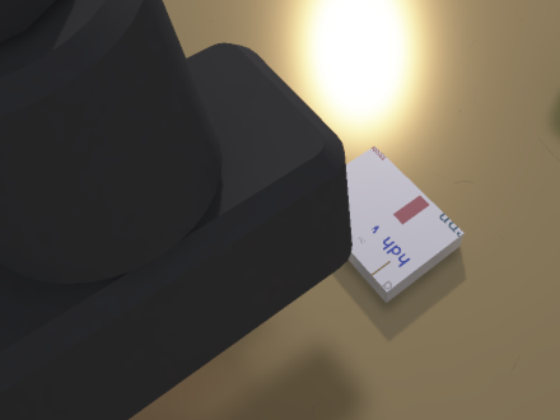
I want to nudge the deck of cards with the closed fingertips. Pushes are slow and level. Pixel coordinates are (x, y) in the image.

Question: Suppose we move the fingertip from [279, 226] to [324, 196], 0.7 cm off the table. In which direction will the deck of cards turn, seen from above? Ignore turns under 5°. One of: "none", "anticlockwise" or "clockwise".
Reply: clockwise
